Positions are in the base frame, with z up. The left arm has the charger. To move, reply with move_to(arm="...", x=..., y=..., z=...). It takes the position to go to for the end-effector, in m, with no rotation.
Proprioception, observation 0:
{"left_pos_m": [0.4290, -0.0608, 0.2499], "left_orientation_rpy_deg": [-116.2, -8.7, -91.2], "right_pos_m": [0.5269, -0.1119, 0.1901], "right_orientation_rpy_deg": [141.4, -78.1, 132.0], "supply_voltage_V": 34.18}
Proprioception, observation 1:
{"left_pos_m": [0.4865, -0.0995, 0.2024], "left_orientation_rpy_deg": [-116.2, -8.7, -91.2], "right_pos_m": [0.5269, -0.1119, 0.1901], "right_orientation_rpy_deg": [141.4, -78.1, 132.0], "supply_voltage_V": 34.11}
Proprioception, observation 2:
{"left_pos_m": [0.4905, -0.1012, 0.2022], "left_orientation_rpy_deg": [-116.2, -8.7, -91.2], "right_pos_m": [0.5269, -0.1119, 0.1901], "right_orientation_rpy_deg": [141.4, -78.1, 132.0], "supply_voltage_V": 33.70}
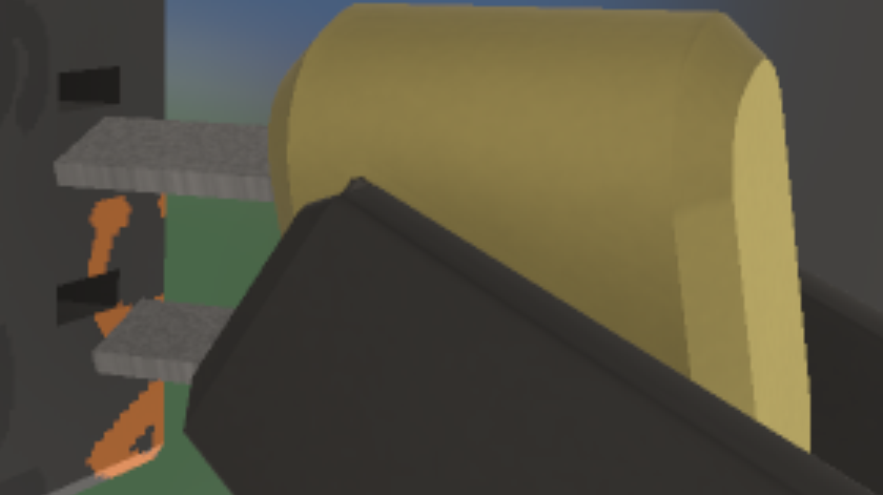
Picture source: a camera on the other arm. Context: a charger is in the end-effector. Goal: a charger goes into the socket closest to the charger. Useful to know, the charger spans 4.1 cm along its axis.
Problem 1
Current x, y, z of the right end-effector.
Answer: [0.5269, -0.1119, 0.1901]

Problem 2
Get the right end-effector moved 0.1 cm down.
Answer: move_to(arm="right", x=0.5269, y=-0.1119, z=0.1891)
